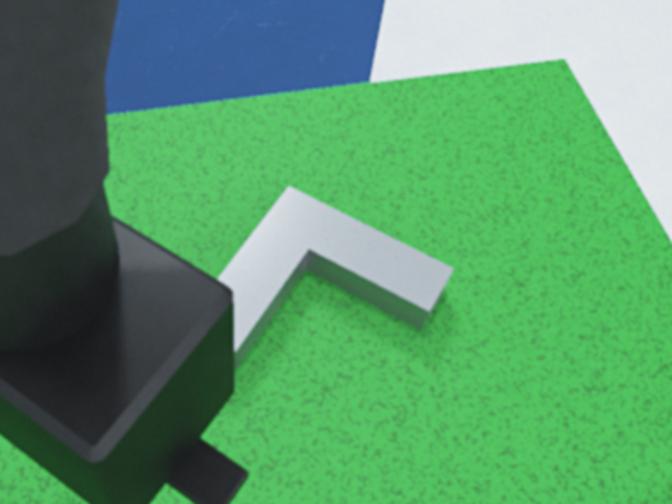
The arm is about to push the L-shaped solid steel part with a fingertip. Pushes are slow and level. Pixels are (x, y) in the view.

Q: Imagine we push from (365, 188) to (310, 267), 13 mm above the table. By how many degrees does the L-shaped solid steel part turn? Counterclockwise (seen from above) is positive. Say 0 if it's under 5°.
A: 0
